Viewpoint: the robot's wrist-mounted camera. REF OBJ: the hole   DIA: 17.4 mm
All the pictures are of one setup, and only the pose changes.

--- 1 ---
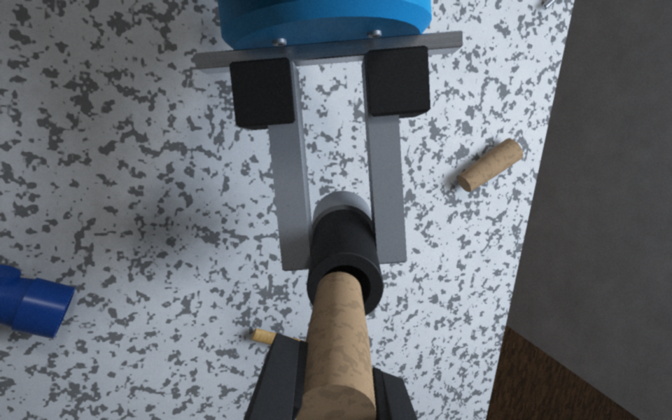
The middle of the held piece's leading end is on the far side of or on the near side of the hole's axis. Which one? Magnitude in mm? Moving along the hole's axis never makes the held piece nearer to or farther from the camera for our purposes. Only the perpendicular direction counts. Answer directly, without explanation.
4.4 mm to the near side

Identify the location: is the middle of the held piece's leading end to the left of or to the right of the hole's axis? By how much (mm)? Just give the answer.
2.0 mm left
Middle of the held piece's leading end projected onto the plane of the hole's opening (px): (338, 276)

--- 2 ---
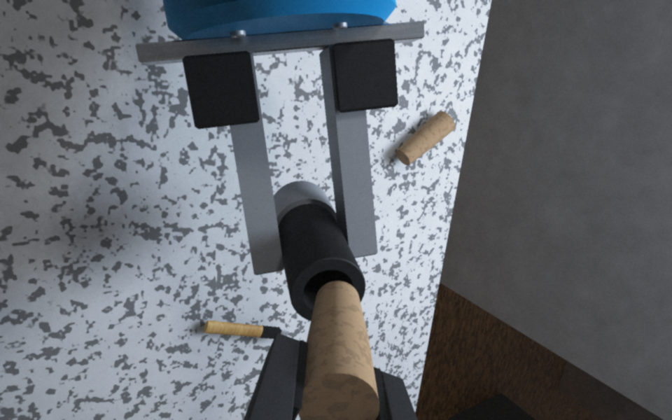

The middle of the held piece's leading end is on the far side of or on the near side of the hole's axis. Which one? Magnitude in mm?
2.2 mm to the near side

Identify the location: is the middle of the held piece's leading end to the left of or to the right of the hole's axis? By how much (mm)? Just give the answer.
1.8 mm right
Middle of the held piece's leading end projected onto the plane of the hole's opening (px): (331, 285)
